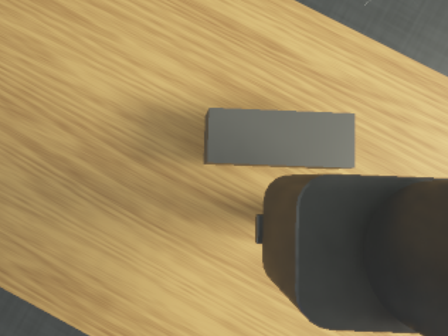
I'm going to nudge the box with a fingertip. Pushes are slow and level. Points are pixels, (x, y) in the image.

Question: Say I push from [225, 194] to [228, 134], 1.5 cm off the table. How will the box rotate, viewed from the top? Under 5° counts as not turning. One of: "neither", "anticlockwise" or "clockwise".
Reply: clockwise
